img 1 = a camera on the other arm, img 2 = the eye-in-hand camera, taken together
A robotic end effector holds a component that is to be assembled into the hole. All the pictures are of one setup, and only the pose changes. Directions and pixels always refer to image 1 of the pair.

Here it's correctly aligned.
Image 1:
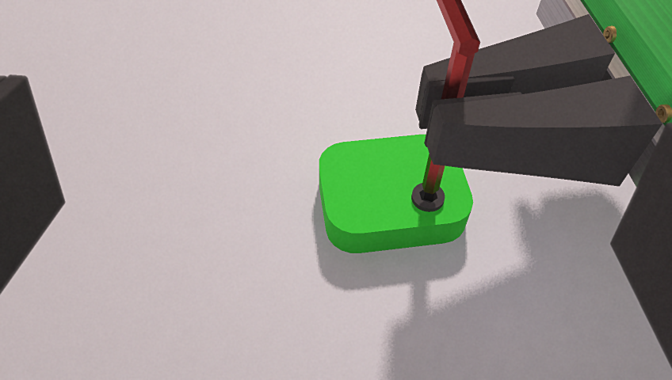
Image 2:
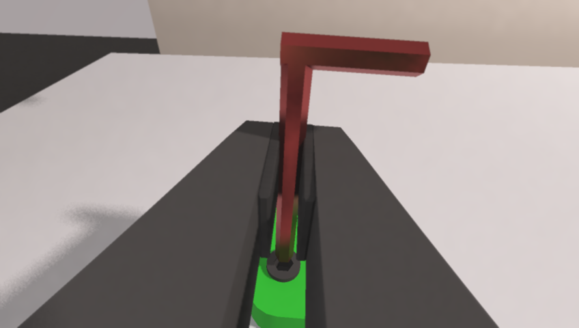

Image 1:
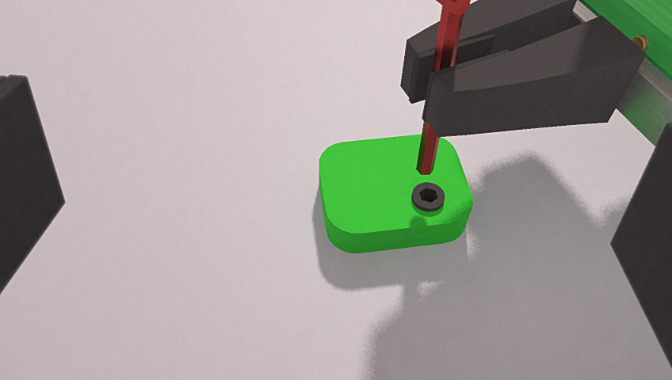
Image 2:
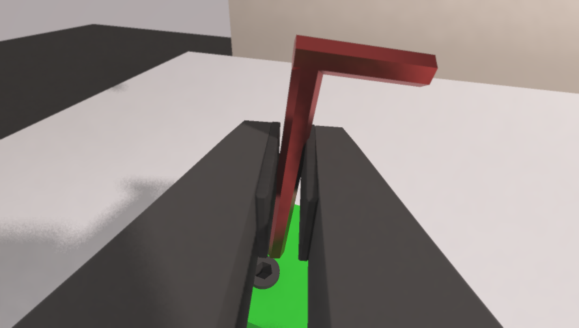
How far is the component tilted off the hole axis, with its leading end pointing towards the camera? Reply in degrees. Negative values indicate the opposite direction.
5

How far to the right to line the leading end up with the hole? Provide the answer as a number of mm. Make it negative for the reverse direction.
3

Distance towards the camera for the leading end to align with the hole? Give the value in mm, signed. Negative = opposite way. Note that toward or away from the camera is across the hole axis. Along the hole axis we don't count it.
2
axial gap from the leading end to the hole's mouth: 10 mm

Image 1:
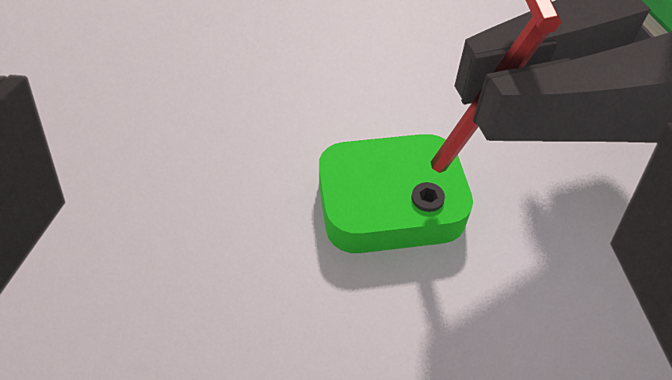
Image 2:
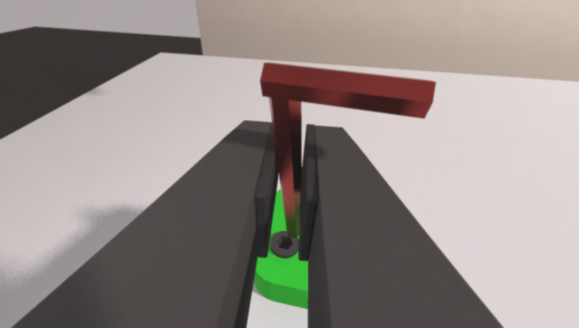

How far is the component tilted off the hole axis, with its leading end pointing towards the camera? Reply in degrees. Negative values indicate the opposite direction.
5

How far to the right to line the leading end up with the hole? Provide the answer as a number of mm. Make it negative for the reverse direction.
-1

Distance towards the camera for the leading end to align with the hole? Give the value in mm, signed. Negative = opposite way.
4
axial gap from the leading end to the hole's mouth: 11 mm

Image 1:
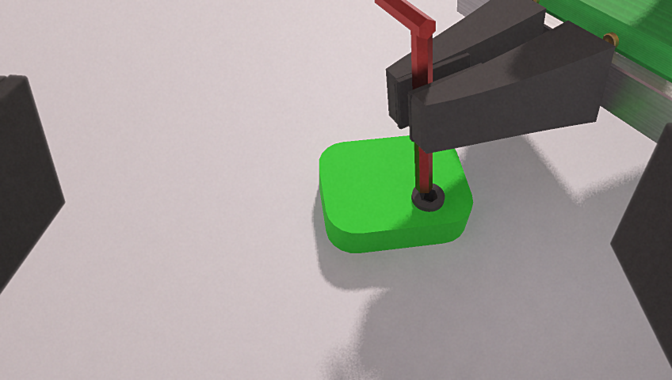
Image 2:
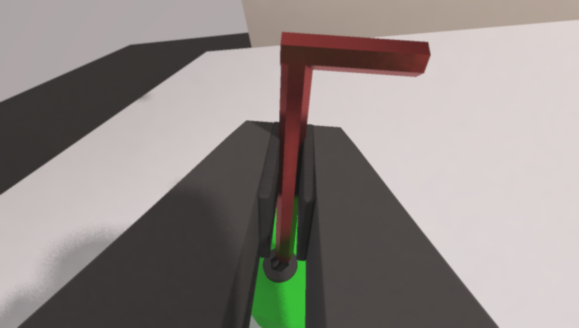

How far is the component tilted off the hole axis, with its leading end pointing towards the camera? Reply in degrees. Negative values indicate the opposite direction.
6

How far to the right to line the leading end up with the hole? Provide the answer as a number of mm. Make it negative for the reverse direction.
2

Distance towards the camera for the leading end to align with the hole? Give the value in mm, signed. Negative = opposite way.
1
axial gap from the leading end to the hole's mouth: 2 mm

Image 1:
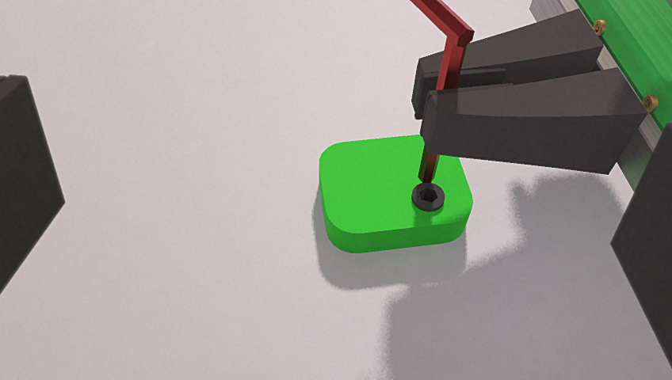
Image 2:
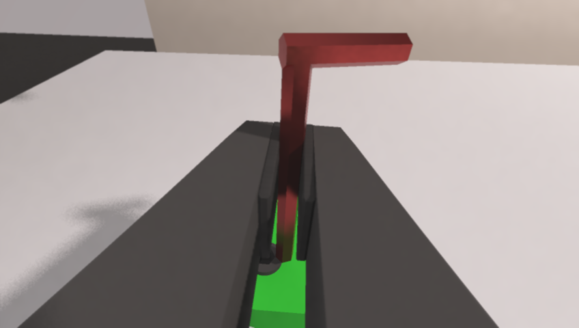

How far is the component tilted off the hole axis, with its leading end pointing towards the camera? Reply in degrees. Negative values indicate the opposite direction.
0

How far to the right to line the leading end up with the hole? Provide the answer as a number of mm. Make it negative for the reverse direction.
2

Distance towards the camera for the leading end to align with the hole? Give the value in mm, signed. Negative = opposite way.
6
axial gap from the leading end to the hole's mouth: 2 mm
